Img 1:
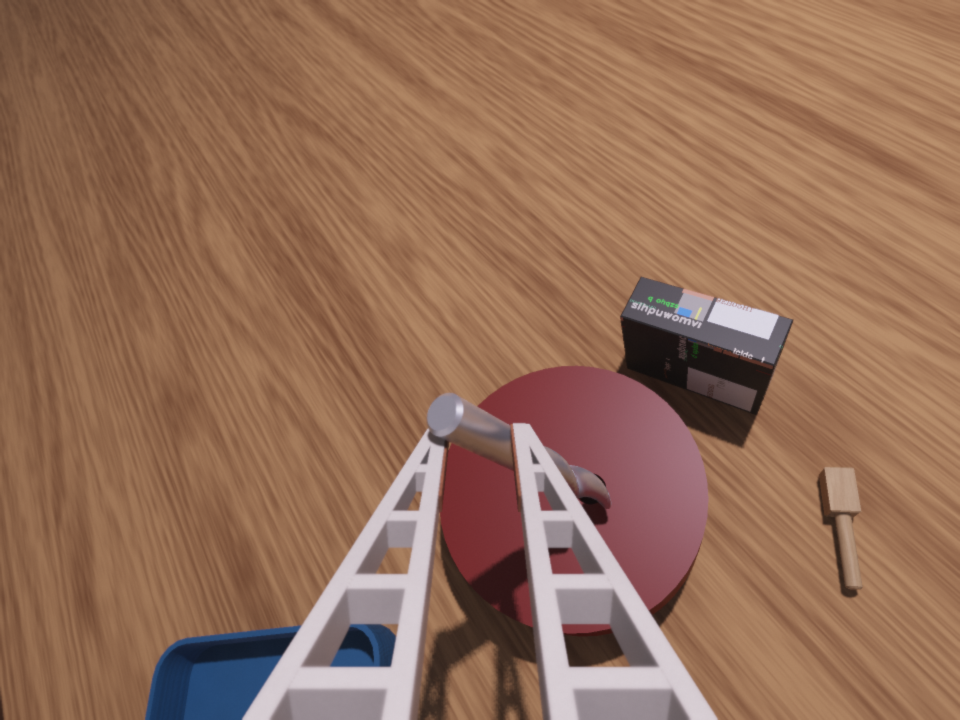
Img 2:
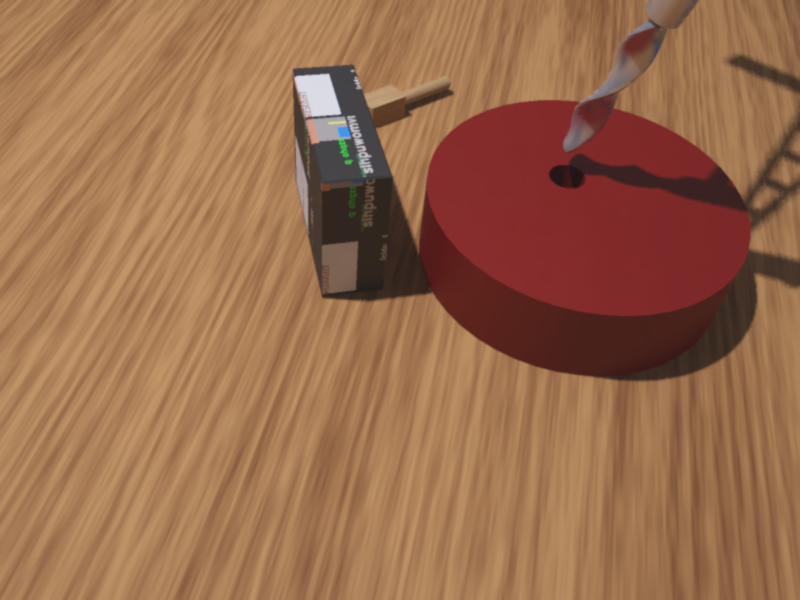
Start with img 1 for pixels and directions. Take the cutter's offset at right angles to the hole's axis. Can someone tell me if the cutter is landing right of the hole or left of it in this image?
It's landing right of it.
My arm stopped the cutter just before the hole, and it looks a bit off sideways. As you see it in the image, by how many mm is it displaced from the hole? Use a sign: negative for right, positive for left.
-5.4 mm
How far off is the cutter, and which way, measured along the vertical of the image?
5.7 mm toward the bottom
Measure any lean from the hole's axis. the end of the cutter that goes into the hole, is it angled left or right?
right
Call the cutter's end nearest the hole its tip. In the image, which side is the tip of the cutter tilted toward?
Right
